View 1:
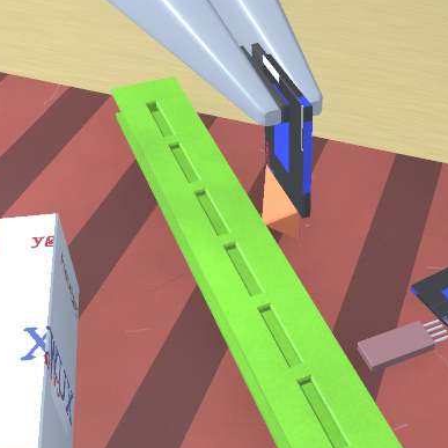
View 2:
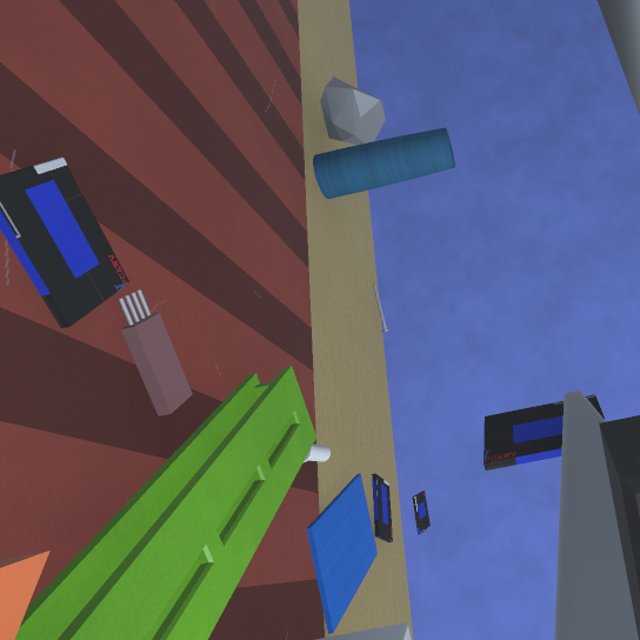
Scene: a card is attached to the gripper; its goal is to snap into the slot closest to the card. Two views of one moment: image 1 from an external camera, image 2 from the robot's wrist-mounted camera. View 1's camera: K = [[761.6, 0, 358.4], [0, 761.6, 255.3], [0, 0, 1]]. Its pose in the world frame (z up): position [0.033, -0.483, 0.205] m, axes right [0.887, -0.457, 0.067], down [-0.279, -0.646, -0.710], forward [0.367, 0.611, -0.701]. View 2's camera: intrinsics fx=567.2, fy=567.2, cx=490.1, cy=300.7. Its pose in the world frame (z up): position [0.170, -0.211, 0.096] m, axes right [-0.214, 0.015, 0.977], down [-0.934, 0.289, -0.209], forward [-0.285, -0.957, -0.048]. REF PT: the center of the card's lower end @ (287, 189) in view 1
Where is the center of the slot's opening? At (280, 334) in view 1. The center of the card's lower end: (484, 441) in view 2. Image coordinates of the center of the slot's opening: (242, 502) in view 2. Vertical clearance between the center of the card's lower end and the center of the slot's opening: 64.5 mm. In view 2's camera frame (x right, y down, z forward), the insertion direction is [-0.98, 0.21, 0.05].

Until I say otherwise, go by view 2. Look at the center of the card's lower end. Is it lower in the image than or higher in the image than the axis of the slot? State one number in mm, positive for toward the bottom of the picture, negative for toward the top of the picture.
-2.9
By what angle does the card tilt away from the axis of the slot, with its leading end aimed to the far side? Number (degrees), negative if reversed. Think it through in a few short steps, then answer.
If it were straight, the card would be seen about 84° from end-on
It's seen about 83° from end-on
Its tail end leans 84 - 83 = 1° to the near side, so its leading end points to the far side
Answer: 1
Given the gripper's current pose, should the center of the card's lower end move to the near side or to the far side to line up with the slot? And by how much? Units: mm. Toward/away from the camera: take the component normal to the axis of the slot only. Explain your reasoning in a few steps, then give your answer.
View 2: leading end at (484, 441), slot at (242, 502)
View 1: leading end at (287, 189), slot at (280, 334)
Let g be the gap along the axis, d the offset away from view 2's camera, and s the offset downward in view 2
s ≈ -2.9 mm
In view 2 it looks 59.1 mm out along the axis: 0.88 g + 0.48 d = 59.1
In view 1 it looks 36.6 mm out along the axis: 0.63 g - 0.76 d + 0.11 s = 36.6
Solving: g = 64.5 mm, d = 4.9 mm
Answer: 4.9 mm to the near side
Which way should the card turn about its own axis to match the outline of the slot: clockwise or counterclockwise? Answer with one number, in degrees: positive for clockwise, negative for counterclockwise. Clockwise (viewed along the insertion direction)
0
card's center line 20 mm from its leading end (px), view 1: (286, 123)
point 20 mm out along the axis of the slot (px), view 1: (279, 291)
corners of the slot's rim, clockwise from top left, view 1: (259, 308), (270, 304), (302, 361), (290, 365)
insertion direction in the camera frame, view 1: [-0.07, 0.71, 0.70]
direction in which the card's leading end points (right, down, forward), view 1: [-0.06, 0.72, 0.69]
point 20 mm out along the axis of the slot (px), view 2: (316, 487)
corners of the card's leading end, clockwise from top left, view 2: (484, 416), (485, 422), (485, 470), (483, 463)
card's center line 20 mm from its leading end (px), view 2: (559, 427)
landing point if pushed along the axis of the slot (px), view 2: (252, 488)
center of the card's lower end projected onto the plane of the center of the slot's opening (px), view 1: (287, 347)
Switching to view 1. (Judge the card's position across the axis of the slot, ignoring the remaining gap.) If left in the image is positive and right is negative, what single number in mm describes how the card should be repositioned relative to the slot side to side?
+2.2 mm
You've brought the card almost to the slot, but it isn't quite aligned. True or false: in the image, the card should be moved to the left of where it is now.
True
